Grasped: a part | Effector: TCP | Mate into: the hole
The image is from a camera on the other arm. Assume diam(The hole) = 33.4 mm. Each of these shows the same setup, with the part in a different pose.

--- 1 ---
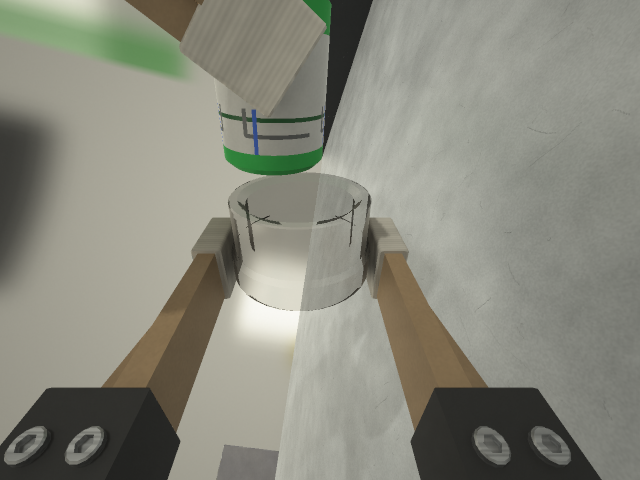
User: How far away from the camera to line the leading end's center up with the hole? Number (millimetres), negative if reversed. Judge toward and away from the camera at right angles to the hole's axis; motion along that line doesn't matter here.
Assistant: -9.6
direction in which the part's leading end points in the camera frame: [-0.04, 0.84, 0.54]

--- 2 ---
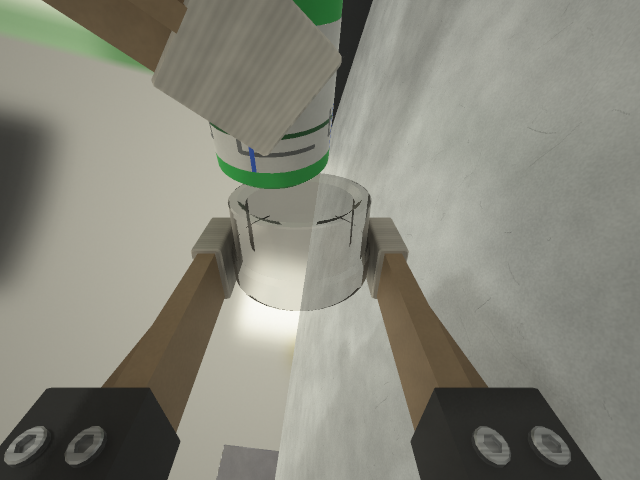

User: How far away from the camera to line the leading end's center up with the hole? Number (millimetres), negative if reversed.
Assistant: 0.5
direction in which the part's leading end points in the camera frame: [-0.03, 0.68, 0.73]

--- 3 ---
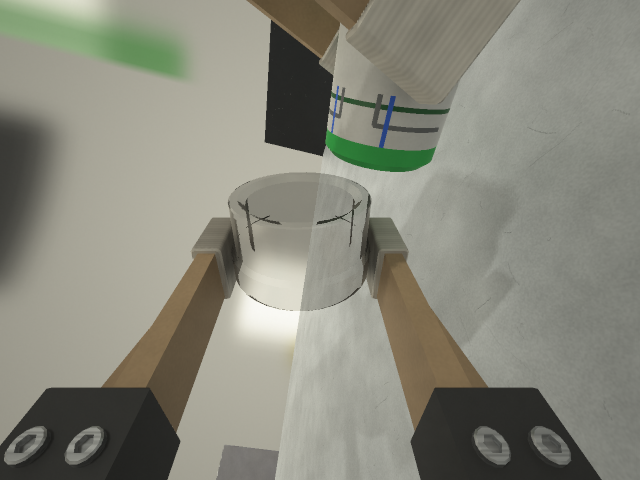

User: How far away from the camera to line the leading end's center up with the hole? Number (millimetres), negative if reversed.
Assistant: -4.7
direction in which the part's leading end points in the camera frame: [-0.10, 0.83, 0.55]

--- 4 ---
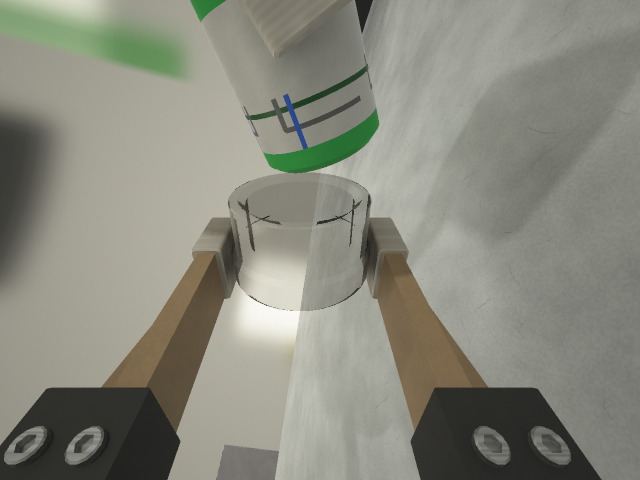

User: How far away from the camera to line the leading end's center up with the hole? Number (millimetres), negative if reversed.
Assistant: 3.7
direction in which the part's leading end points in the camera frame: [0.34, 0.75, 0.56]

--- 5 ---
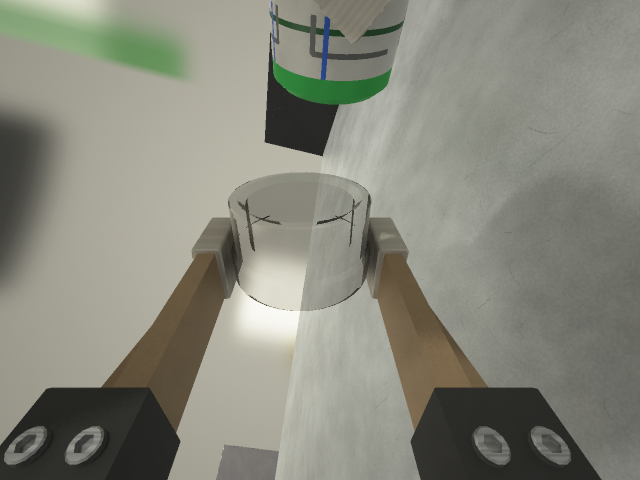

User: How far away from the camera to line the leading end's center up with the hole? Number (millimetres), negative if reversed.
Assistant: -6.3
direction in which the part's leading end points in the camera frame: [-0.04, 0.63, 0.78]

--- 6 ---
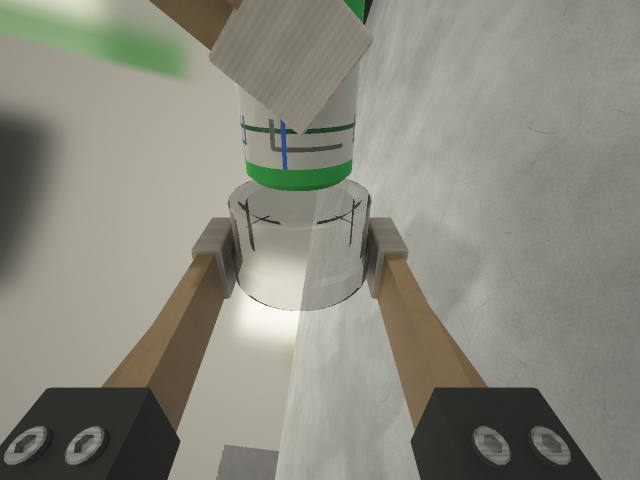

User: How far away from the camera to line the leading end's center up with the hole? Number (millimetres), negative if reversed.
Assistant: 0.0
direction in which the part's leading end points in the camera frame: [0.00, 0.86, 0.50]

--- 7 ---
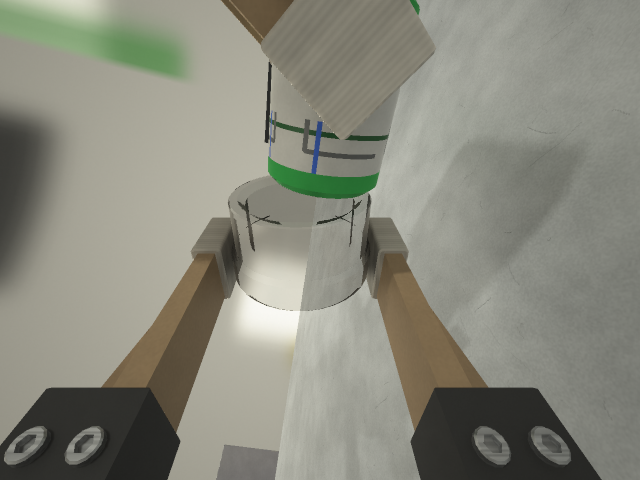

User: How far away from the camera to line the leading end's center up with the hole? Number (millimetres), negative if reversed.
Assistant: 3.9
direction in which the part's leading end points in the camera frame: [-0.12, 0.87, 0.48]

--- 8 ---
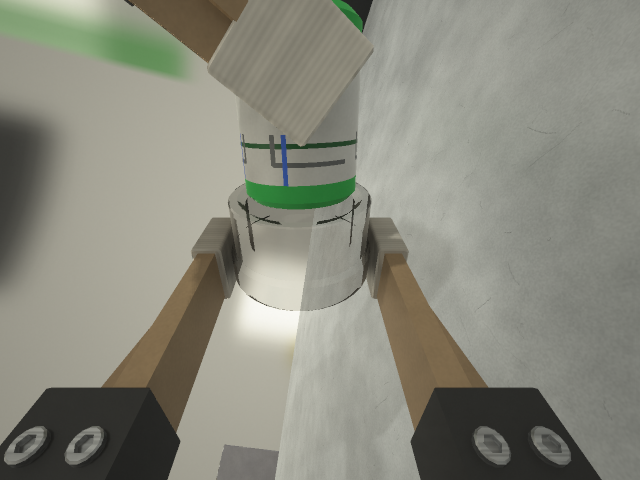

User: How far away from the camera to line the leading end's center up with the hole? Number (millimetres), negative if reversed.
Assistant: 5.4
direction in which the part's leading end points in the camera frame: [0.02, 0.92, 0.39]
